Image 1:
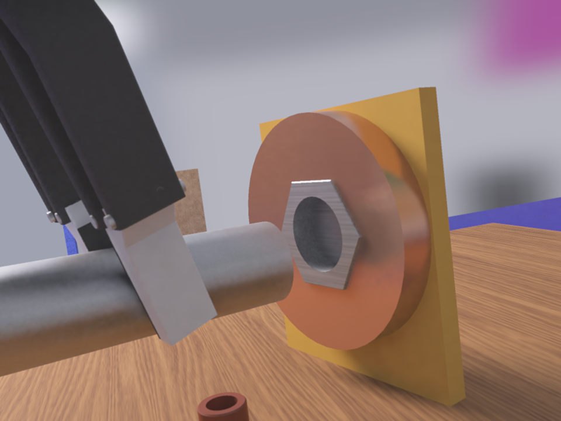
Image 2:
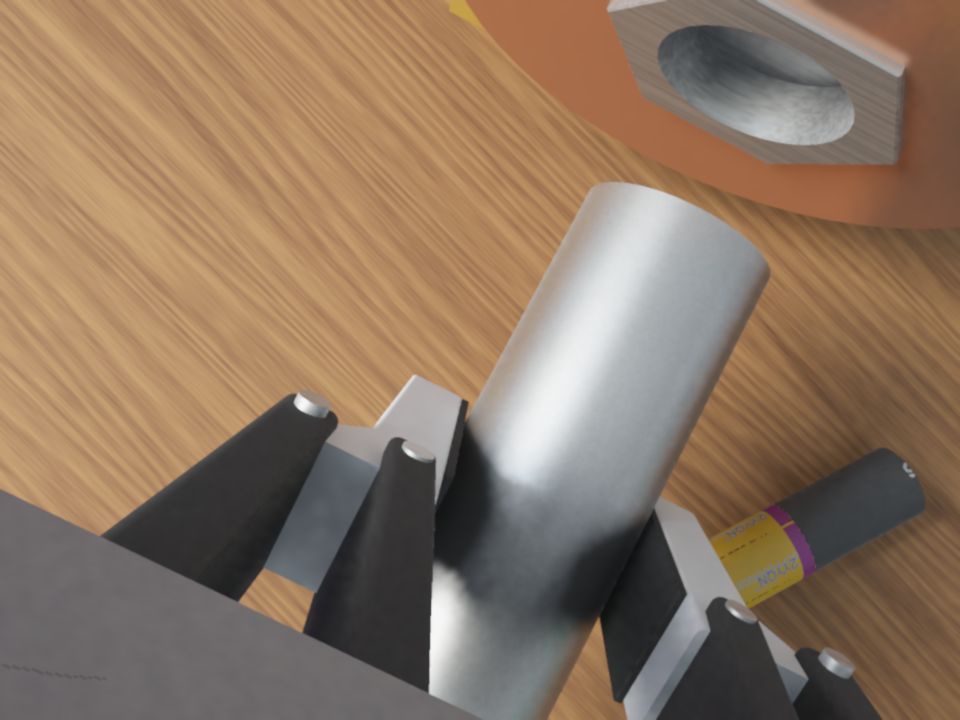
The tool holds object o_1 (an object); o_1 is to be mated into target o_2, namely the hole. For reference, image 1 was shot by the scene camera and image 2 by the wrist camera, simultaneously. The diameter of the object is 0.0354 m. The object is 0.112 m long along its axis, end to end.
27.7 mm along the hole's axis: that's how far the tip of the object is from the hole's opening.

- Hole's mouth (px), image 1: (316, 234)
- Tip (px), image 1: (270, 261)
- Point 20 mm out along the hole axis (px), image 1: (281, 242)
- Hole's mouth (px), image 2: (752, 89)
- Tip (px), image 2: (676, 237)
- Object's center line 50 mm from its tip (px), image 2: (547, 485)
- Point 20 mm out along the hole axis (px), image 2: (704, 189)
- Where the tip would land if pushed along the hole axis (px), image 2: (741, 103)
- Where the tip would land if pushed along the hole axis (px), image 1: (318, 248)
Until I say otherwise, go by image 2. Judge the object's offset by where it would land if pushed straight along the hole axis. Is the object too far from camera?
Yes
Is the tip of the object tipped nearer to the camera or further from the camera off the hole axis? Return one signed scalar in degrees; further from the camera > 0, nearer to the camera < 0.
1.9
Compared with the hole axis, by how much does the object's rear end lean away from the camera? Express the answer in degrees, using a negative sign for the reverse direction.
-1.9
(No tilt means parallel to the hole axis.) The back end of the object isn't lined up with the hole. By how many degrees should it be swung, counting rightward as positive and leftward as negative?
+1.8°
